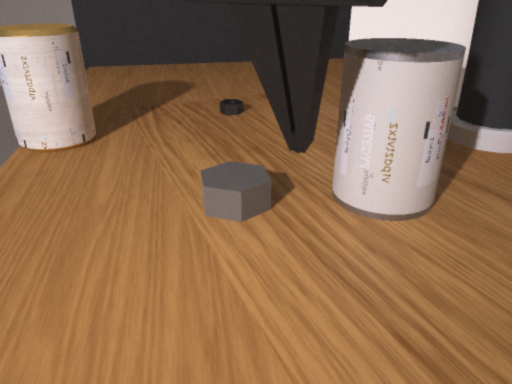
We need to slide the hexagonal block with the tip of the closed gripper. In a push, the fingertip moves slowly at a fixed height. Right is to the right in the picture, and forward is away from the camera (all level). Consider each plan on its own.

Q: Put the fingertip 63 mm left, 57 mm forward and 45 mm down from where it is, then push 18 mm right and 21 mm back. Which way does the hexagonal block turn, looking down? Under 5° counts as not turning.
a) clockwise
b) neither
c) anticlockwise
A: a

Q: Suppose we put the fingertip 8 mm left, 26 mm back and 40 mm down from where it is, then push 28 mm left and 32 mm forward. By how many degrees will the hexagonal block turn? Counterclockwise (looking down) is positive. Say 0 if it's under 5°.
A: 0
